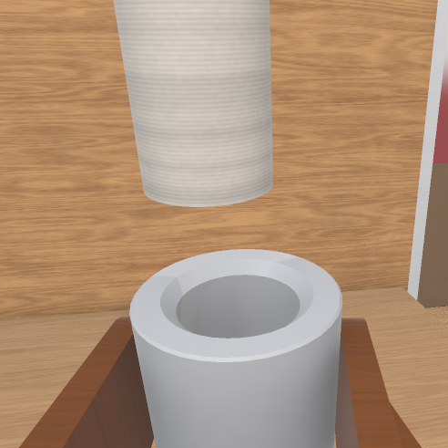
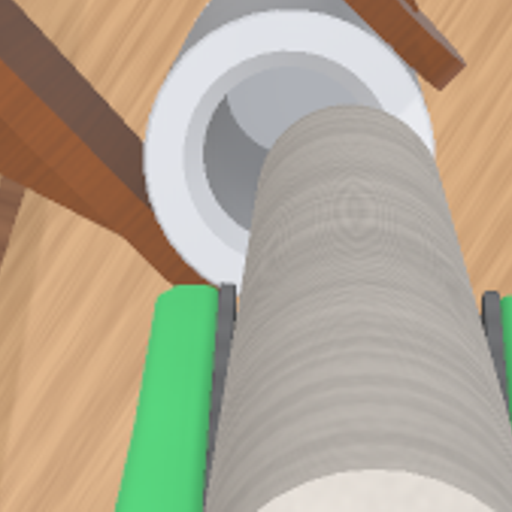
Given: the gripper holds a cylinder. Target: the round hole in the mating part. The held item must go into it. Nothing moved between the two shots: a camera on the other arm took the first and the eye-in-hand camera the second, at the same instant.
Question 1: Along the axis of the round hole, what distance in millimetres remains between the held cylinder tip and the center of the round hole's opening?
15.0 mm
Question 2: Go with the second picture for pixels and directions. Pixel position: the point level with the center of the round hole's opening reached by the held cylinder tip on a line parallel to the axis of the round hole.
(347,166)
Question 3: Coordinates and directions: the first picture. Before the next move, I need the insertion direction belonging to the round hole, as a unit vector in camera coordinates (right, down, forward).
[0.00, 0.88, 0.48]
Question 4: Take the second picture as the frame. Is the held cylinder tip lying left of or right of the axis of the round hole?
right
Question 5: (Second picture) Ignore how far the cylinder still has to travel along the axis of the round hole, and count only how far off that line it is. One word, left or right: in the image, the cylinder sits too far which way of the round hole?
right
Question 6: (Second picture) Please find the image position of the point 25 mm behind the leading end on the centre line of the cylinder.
(353,263)
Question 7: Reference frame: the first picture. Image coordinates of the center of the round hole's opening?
(238,292)
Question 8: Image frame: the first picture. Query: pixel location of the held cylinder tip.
(209,184)
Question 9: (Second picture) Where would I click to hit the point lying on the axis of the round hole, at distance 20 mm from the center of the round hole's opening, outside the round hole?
(285,199)
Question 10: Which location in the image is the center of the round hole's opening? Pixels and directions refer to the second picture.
(289,157)
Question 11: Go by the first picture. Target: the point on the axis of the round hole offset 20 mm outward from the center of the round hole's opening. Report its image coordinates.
(229,159)
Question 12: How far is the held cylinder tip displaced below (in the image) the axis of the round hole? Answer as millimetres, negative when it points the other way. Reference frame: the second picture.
0.9
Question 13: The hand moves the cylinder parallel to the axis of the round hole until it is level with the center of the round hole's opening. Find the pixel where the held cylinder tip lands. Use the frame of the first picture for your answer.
(217,276)
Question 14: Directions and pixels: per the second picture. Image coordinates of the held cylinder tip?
(349,198)
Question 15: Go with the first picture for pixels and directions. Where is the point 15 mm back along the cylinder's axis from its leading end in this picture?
(199,71)
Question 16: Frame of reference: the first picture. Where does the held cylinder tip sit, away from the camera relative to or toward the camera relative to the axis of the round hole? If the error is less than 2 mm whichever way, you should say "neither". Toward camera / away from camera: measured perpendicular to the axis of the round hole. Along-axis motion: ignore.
away
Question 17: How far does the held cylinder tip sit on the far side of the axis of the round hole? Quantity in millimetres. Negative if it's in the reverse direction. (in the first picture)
5.6
